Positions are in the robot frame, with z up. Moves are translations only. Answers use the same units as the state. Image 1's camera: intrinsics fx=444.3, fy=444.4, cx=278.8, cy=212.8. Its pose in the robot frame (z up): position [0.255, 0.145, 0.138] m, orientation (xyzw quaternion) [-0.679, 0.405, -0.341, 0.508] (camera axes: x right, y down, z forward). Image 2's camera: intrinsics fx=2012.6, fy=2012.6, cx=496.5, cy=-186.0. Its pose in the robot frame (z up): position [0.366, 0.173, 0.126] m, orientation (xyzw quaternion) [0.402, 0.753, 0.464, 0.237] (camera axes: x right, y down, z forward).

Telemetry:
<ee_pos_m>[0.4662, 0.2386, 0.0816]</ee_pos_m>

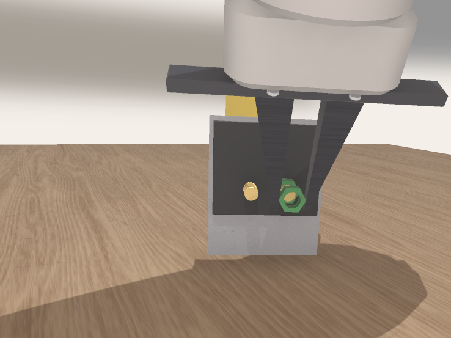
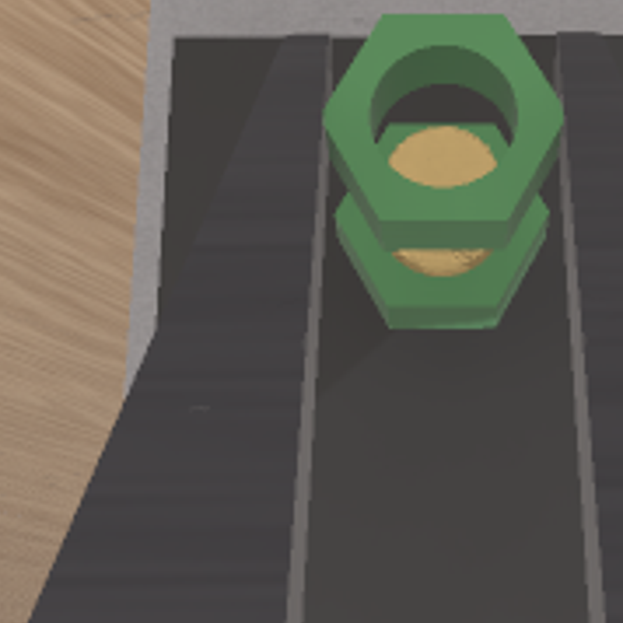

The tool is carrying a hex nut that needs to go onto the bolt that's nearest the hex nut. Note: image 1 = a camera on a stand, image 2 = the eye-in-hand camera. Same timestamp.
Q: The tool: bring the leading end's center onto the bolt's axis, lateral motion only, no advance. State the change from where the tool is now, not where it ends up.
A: [0.0001, -0.0001, -0.0002]
